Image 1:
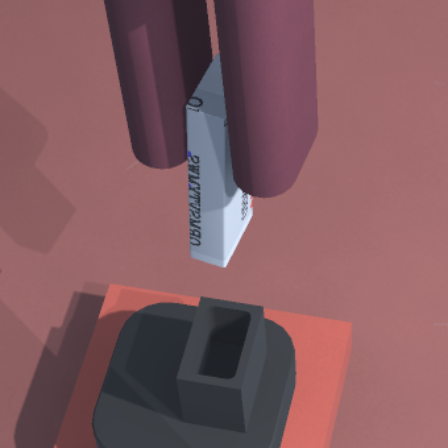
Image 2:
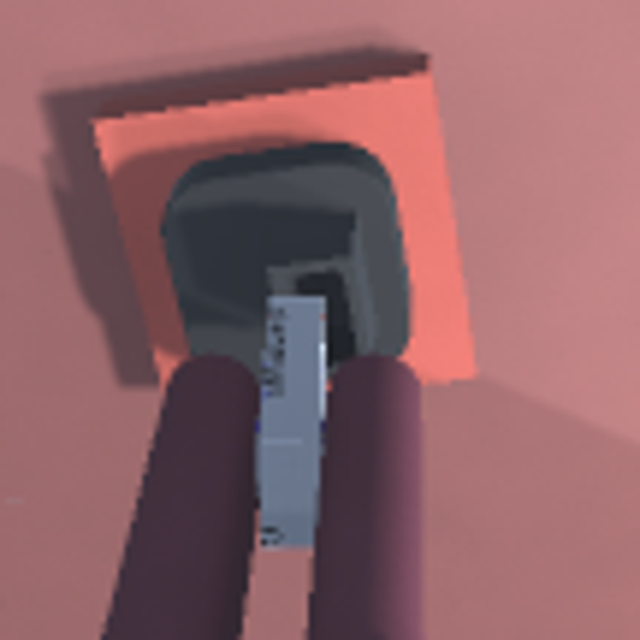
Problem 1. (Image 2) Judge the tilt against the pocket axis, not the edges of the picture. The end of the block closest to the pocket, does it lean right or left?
It leans left.

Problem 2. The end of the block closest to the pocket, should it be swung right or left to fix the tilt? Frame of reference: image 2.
It should be swung right.

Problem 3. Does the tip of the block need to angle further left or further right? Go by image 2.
Further right

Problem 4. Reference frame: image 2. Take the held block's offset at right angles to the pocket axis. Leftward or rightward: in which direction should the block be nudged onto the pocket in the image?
Rightward

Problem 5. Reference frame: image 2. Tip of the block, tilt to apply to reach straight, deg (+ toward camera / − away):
3°

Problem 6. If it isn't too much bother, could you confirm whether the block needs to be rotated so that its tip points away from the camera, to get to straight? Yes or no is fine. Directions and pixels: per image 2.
No

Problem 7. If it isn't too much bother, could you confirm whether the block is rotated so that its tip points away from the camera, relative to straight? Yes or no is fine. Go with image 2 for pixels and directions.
Yes

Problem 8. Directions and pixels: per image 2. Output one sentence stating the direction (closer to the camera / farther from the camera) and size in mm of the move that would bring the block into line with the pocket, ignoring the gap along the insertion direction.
Move it 8.5 mm farther from the camera.

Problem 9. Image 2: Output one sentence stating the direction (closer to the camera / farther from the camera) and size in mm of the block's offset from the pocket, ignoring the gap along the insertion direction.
The block is 8.5 mm closer to the camera.

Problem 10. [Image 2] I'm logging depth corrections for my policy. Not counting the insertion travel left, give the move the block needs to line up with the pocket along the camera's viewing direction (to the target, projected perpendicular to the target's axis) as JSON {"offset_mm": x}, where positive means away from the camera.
{"offset_mm": 8.5}

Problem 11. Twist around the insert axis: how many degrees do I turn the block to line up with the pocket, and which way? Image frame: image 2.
9°, counterclockwise

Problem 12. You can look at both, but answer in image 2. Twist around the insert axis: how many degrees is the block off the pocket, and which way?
9°, clockwise
